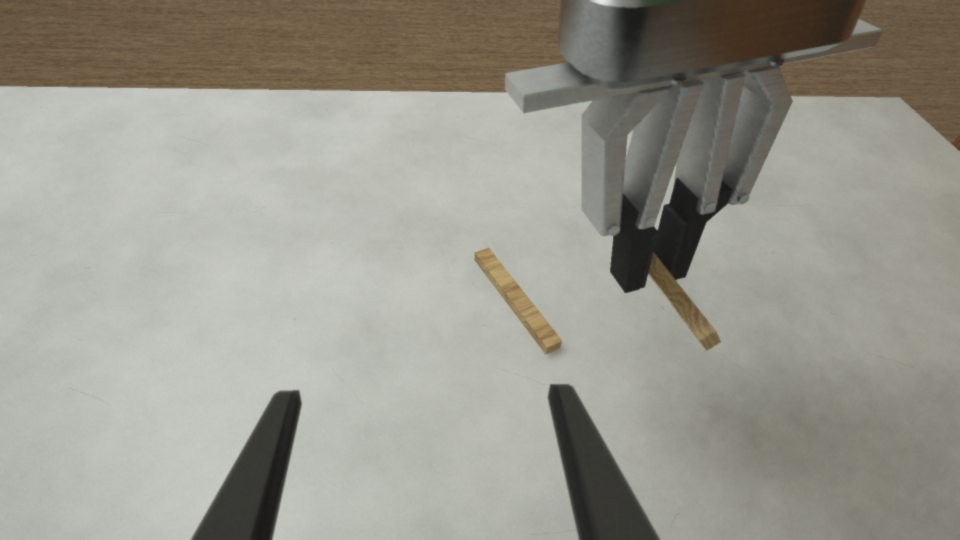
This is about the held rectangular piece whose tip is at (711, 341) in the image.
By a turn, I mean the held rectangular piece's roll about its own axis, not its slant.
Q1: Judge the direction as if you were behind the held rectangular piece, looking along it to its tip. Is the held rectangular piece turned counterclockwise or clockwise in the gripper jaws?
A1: clockwise

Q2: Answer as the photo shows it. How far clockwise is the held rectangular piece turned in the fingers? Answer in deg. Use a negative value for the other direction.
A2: -30.8

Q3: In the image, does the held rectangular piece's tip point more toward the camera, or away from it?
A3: toward

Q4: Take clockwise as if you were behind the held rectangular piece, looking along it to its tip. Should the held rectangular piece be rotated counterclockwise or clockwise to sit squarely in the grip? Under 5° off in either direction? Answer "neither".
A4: counterclockwise
